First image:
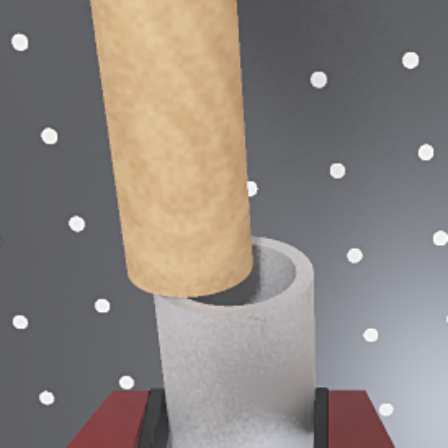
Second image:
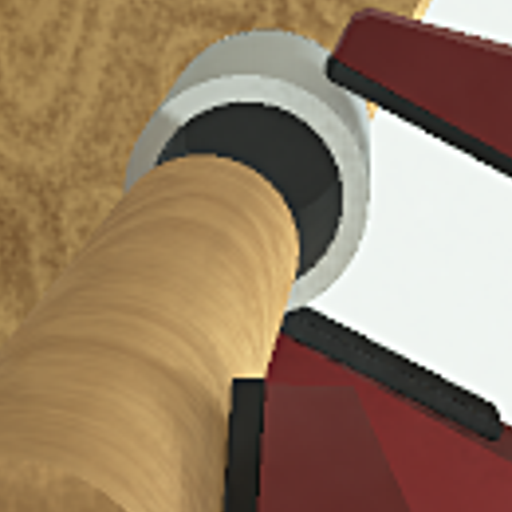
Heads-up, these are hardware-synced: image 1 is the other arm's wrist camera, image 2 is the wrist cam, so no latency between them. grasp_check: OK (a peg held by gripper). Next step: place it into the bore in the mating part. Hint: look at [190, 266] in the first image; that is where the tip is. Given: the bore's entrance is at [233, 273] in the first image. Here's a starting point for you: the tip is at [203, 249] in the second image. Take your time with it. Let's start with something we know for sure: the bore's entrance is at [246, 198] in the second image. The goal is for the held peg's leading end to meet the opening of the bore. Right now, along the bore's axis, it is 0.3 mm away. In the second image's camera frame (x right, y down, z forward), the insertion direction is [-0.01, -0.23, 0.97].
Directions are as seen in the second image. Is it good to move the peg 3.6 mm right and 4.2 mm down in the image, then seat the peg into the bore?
Not yet. That move goes the wrong way. Shift the peg 3.6 mm right and 4.2 mm up in the image. Then guide it straight in.
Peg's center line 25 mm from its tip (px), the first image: [170, 66]
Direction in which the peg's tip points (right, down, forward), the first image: [0.01, 0.82, 0.57]
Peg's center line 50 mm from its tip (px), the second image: [131, 385]
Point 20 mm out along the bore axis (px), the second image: [233, 239]
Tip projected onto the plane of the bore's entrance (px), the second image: [203, 249]
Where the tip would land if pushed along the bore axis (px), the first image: [190, 269]
